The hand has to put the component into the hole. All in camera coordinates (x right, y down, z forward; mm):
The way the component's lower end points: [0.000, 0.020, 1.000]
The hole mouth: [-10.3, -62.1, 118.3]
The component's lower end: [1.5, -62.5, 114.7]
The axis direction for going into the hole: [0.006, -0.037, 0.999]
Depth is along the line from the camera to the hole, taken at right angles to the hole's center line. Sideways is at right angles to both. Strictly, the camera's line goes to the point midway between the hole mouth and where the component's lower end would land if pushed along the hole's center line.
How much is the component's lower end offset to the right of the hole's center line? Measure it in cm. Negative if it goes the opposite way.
1.19
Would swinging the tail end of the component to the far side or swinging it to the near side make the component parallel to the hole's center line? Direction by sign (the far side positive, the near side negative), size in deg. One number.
-3
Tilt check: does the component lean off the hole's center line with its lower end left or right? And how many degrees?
left, 1 deg
